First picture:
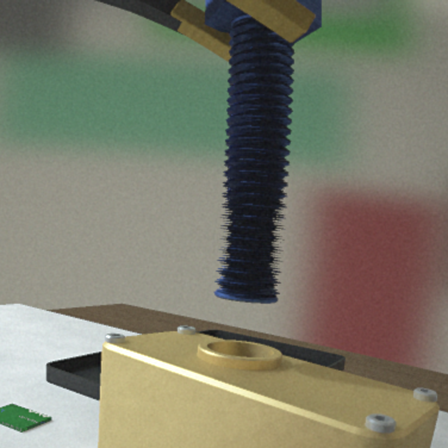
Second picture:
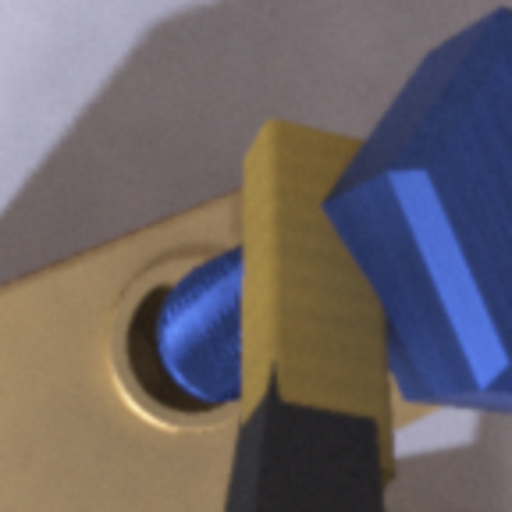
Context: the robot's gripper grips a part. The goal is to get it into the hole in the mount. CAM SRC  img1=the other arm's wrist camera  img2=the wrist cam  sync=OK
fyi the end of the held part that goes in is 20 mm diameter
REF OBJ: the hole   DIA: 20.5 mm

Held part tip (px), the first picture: (246, 298)
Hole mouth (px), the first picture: (240, 348)
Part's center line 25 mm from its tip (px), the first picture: (253, 214)
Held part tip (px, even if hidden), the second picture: (223, 331)
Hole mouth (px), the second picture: (193, 343)
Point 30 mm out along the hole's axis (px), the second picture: (256, 320)
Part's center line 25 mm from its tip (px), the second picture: (283, 311)
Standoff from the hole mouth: 15.3 mm
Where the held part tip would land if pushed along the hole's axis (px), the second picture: (193, 342)
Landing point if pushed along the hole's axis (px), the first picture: (240, 348)

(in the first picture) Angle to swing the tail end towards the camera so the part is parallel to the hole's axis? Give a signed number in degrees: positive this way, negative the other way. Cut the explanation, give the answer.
0
